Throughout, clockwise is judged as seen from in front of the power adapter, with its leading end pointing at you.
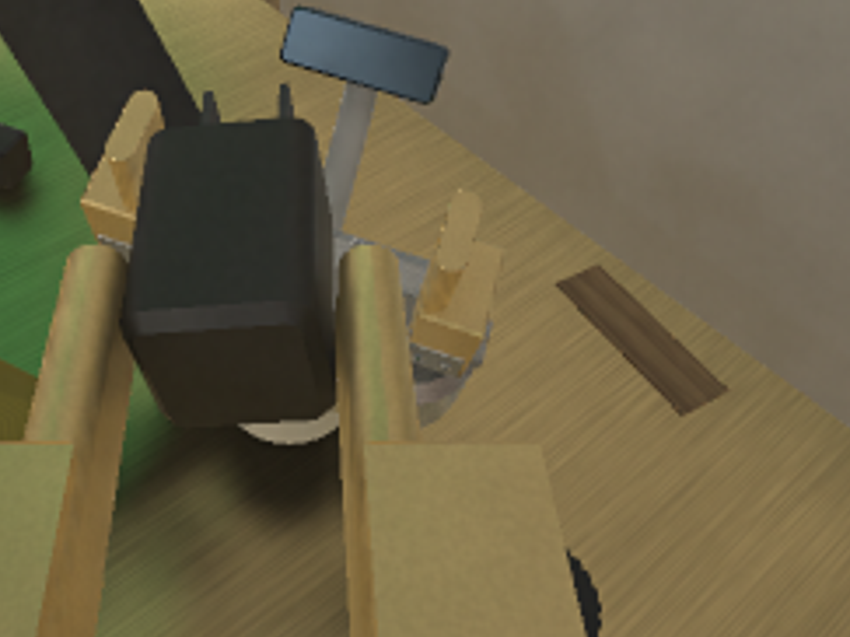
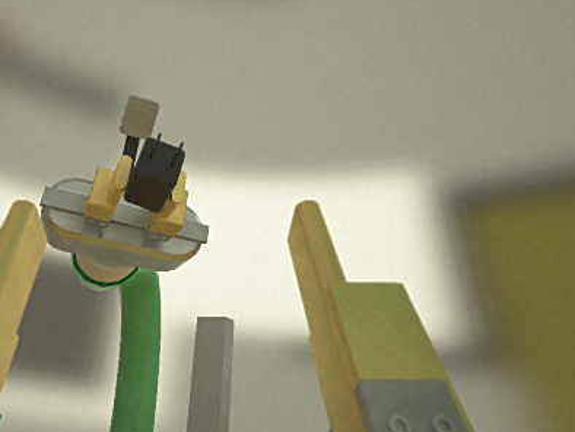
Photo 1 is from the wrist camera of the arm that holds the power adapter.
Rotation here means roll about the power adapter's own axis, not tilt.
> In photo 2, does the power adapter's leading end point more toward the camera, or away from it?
toward
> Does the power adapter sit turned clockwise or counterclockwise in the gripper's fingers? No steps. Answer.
clockwise
